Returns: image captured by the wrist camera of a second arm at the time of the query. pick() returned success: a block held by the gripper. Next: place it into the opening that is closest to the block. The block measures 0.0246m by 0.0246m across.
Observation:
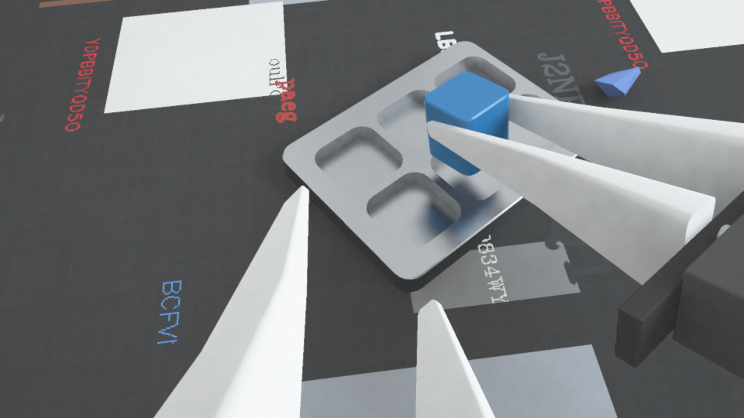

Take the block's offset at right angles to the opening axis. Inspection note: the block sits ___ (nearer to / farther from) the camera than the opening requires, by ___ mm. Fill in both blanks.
Nearer to, 4.0 mm
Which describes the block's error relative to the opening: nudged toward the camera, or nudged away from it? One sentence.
It's nudged toward the camera.
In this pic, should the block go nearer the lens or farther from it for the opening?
Farther
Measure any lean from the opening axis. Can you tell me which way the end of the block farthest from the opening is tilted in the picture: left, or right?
Left
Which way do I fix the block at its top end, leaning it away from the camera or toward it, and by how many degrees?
Toward the camera, 8°
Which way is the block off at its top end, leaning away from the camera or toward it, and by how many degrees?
Away from the camera, 8°
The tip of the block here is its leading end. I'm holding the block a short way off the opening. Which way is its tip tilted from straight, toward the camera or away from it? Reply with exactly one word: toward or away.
toward
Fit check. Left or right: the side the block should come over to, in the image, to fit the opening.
Right
